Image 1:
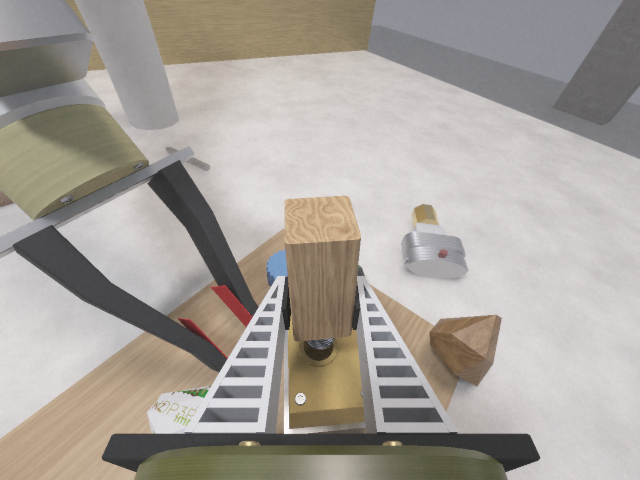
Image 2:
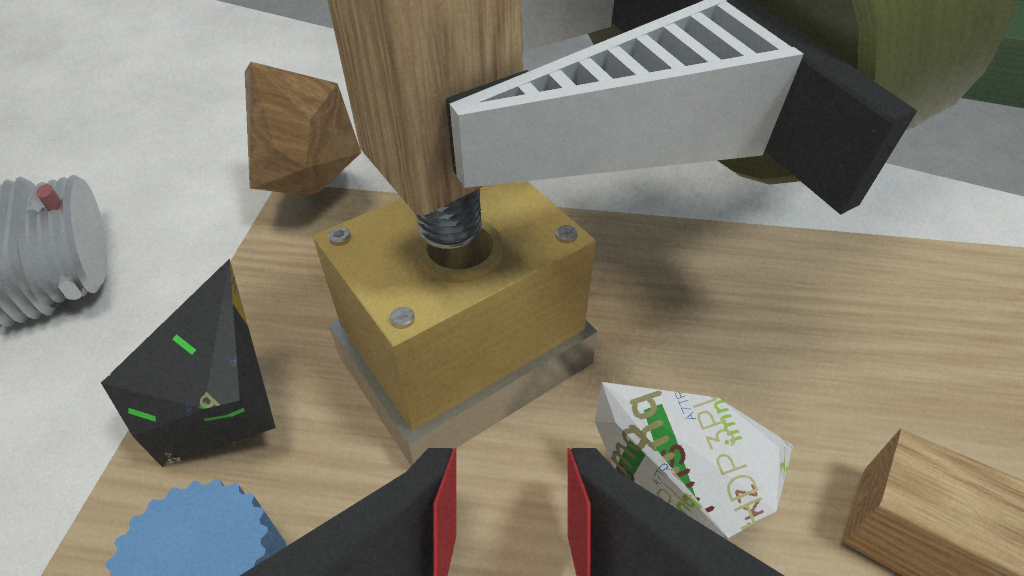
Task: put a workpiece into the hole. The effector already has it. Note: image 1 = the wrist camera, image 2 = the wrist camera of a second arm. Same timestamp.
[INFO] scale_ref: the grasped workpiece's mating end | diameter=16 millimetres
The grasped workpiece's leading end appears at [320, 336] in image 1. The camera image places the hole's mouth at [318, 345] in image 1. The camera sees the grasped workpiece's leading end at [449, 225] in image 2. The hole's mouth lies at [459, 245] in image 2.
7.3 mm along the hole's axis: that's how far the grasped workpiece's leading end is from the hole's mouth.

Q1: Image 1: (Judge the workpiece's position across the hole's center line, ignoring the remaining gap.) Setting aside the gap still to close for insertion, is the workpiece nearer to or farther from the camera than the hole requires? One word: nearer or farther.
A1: farther
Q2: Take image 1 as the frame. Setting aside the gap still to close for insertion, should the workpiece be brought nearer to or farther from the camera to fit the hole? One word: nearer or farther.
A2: nearer
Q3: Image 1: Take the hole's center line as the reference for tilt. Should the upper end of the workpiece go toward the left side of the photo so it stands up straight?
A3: No
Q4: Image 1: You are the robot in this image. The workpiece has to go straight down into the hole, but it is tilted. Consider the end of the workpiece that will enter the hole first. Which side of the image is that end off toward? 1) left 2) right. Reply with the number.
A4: 2
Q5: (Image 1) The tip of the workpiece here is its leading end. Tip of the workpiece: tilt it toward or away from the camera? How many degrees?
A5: Away, 2°
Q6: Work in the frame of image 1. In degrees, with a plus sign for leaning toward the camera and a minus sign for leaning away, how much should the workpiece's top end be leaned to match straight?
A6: +2°
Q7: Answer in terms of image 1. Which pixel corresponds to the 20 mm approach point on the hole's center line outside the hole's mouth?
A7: [321, 328]
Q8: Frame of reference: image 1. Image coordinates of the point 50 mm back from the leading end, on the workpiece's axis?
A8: [320, 278]
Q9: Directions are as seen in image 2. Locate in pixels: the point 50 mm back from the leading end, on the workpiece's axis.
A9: [427, 40]
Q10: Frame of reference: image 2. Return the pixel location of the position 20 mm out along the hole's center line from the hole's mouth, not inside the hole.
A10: [454, 182]
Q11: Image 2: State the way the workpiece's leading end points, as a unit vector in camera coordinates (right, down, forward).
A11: [0.00, 0.59, 0.80]
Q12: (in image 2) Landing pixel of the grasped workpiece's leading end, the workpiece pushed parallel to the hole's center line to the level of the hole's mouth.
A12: [452, 247]
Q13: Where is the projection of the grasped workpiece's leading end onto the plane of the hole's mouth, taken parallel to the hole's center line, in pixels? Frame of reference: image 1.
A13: [319, 341]
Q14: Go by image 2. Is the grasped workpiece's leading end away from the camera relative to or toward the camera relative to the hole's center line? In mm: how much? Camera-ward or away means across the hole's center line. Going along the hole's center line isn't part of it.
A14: 0 mm
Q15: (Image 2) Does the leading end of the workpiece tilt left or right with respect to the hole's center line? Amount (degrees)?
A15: Right, 1°
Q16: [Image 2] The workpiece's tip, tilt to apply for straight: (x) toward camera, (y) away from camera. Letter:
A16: x
